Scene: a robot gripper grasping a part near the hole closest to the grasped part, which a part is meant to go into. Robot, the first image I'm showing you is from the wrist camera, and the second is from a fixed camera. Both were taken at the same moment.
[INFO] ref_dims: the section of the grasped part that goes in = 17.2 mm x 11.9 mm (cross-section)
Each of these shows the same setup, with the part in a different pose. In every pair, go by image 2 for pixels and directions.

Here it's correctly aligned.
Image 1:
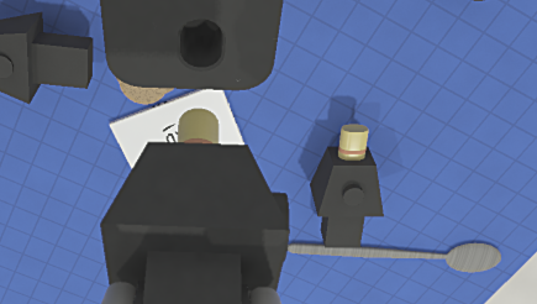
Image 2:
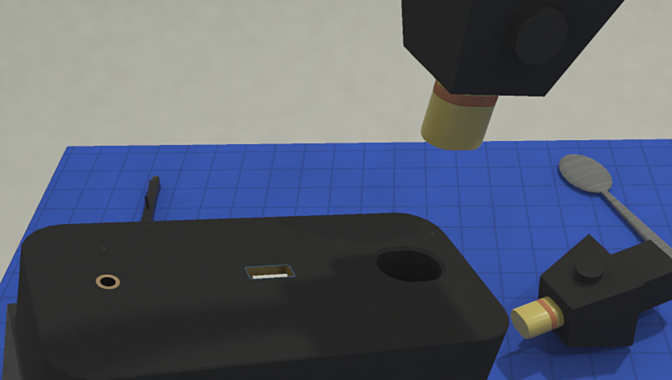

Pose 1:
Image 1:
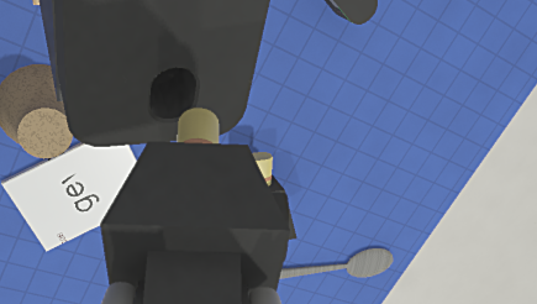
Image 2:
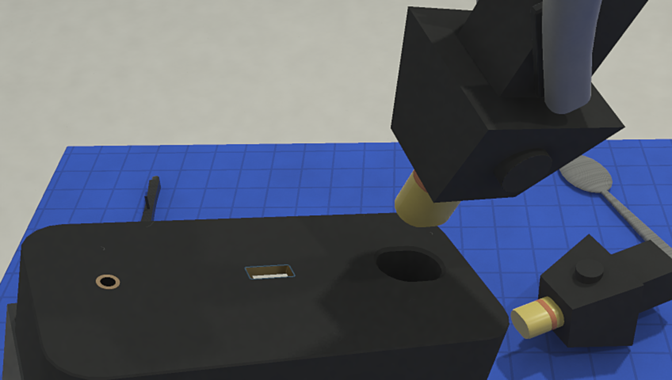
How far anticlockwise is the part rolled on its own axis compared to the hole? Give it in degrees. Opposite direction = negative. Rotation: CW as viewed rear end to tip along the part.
6
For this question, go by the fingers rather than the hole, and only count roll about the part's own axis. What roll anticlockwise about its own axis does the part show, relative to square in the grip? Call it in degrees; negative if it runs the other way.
0
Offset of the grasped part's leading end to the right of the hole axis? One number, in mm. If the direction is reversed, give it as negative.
-1.7
